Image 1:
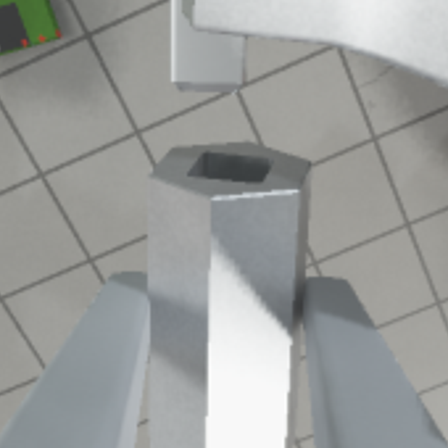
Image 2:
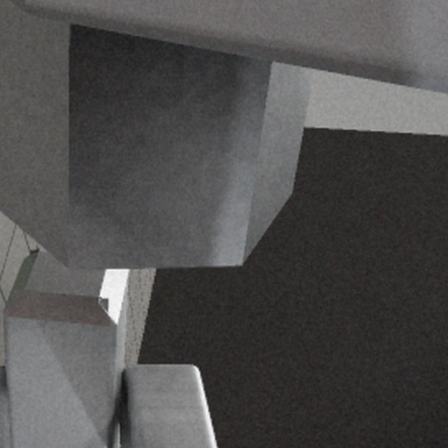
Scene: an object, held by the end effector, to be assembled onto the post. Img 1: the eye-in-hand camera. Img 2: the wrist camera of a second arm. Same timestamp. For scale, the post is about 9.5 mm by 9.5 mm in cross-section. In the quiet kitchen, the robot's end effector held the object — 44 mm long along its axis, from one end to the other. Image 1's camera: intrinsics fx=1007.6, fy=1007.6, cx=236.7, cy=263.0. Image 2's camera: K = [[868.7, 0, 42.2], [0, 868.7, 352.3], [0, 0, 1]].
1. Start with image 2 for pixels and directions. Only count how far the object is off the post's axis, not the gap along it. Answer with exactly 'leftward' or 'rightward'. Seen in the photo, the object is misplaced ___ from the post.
rightward
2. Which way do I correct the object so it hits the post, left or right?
left
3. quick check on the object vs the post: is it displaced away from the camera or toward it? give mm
toward the camera, 4 mm
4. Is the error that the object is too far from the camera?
No
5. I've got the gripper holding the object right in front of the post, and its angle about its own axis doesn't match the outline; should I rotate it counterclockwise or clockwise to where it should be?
Rotate it 12° clockwise.
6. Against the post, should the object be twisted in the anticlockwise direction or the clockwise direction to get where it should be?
clockwise
